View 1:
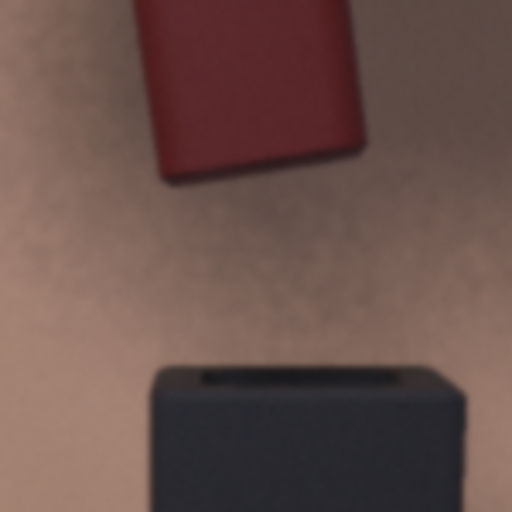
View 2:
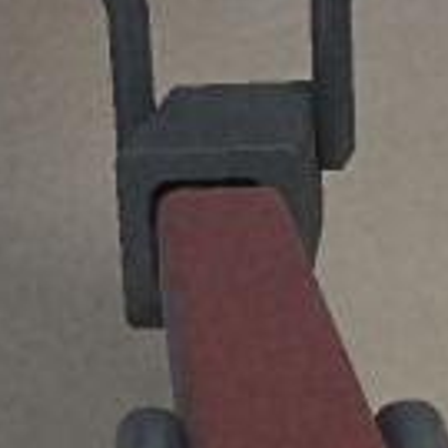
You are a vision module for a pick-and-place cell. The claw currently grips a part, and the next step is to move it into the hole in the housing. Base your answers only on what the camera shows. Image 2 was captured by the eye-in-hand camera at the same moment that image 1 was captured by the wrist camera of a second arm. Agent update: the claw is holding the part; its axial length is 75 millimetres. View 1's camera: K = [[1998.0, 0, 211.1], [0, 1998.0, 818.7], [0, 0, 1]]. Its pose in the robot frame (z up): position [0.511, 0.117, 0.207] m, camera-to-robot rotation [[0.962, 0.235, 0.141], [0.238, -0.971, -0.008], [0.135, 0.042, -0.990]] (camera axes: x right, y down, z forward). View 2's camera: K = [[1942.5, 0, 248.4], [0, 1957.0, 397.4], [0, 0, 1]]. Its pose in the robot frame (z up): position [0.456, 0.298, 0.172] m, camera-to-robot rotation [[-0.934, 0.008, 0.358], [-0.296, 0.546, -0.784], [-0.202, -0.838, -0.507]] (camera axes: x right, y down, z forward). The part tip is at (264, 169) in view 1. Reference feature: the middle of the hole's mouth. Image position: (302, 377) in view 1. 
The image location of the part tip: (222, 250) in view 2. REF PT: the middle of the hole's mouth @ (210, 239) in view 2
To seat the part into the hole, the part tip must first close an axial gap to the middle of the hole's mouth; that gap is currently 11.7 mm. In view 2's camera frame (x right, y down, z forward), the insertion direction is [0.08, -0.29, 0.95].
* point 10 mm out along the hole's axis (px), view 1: (304, 200)
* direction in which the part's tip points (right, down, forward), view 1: [0.15, 0.95, 0.26]
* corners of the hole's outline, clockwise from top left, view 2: (145, 180), (268, 176), (274, 297), (153, 301)
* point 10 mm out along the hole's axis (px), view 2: (199, 263)
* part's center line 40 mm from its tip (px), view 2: (258, 391)
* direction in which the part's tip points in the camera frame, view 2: [-0.08, -0.32, 0.94]
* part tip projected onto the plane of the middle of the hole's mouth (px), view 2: (233, 223)
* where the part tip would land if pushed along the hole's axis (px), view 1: (262, 379)
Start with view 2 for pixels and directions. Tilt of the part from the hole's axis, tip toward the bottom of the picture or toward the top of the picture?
up
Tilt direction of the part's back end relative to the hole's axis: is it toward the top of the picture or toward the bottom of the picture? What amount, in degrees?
down, 2 degrees
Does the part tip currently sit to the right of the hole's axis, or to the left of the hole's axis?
right
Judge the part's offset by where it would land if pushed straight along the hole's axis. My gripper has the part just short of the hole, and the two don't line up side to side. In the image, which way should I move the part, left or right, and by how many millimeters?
Left, 2 mm
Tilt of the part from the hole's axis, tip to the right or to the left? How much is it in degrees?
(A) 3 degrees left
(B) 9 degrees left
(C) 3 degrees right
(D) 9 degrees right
B
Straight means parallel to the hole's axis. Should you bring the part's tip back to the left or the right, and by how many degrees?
The right, 9°
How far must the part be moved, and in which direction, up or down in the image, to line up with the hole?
2 mm down
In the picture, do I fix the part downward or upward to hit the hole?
Fix it downward in the picture.
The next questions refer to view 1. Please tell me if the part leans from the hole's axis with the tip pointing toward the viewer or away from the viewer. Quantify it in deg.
toward, 2 degrees
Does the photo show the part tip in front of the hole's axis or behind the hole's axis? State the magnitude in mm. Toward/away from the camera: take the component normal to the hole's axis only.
in front, 2 mm
